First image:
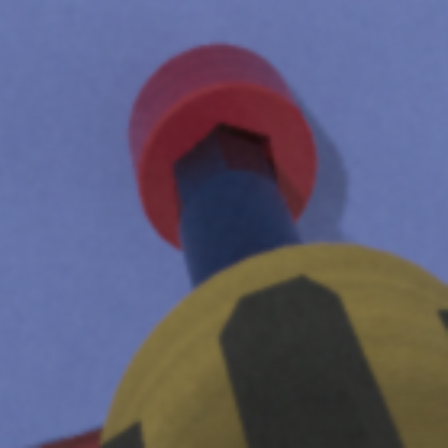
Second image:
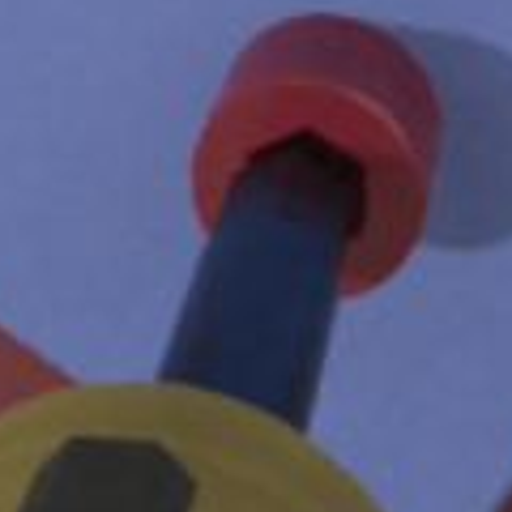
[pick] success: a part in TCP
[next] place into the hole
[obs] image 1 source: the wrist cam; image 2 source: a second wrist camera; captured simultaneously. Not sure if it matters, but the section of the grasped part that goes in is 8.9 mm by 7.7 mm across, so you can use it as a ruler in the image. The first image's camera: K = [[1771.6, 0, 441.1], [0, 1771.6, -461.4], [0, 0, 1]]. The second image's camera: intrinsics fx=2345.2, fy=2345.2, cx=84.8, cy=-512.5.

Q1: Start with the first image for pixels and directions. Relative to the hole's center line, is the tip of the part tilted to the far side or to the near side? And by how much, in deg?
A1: near side, 1°

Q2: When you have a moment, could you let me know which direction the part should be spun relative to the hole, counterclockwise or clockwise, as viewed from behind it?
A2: Counterclockwise
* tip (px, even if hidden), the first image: (218, 177)
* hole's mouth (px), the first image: (229, 172)
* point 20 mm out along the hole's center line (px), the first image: (263, 268)
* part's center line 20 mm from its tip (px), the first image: (252, 279)
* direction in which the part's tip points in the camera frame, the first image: [-0.25, -0.03, 0.97]
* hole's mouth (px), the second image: (305, 192)
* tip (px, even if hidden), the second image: (289, 210)
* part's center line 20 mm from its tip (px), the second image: (241, 370)
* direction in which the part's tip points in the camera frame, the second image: [0.22, -0.16, 0.96]
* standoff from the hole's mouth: 1 mm
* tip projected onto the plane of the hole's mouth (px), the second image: (292, 201)
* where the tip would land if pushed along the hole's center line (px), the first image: (216, 172)

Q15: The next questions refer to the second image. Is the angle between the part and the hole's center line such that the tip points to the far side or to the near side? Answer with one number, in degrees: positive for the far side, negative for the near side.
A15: 0

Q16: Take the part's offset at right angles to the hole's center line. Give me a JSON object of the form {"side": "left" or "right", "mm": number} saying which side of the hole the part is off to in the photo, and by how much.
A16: {"side": "left", "mm": 1}
